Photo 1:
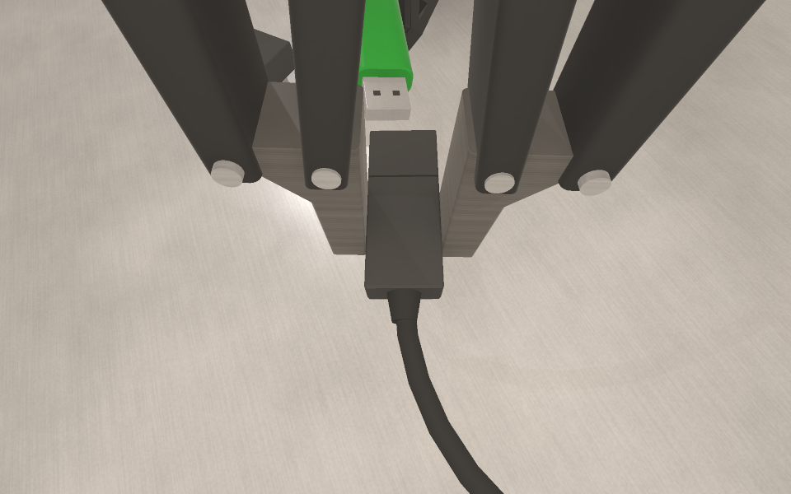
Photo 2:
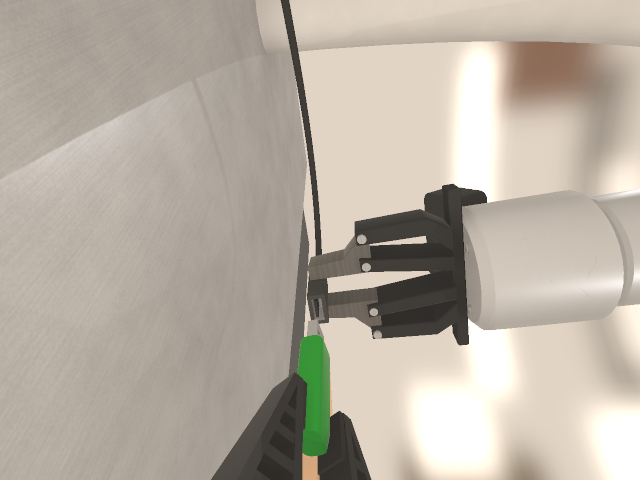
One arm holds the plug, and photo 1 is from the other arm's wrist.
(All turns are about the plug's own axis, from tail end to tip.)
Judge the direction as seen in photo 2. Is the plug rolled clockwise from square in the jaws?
Yes

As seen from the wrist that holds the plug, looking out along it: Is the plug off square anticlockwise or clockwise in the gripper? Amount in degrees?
27° clockwise

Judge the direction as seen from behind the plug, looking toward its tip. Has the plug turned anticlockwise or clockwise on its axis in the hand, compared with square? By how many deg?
27° clockwise

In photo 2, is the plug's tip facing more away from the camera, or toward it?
Away

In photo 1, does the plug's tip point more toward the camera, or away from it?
Toward
